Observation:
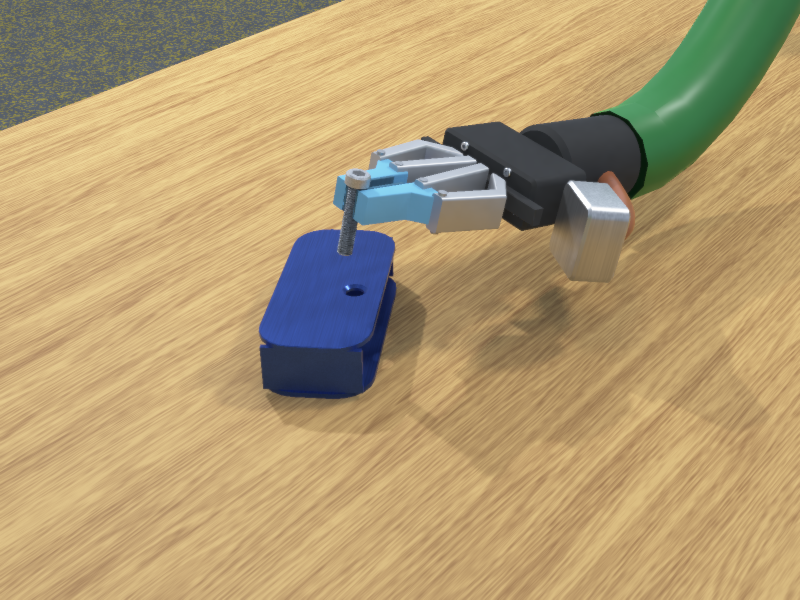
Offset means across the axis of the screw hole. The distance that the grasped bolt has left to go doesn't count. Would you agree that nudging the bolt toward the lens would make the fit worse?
Yes

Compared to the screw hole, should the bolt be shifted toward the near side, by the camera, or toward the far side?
Toward the far side, 9 mm.

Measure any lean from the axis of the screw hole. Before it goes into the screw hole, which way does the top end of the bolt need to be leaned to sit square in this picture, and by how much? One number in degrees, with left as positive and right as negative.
12°

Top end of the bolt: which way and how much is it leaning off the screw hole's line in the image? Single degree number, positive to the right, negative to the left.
12°

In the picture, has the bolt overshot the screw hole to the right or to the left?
It has overshot to the left.

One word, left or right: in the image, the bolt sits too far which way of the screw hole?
left
